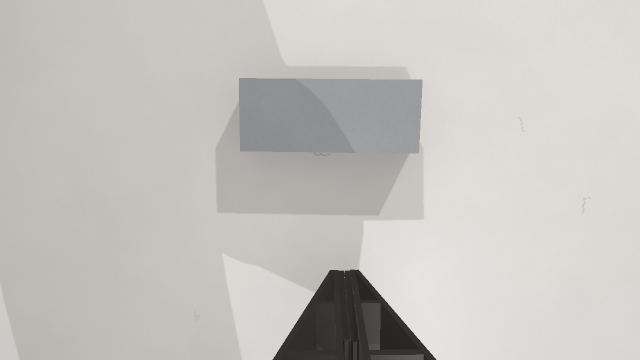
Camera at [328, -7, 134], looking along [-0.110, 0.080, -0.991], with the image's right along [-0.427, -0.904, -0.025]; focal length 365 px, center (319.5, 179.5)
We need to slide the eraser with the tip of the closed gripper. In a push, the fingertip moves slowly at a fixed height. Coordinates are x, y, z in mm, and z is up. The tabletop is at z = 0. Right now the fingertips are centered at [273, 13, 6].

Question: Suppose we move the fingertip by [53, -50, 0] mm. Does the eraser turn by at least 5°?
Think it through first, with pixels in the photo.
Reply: The push goes from [344, 290] to [413, 98].
In the photo, it goes mostly up.
The center of mass is at [329, 116].
The push's line passes right of the center of mass.
Pushing up, right of the center of mass, turns it counterclockwise.
Answer: Yes
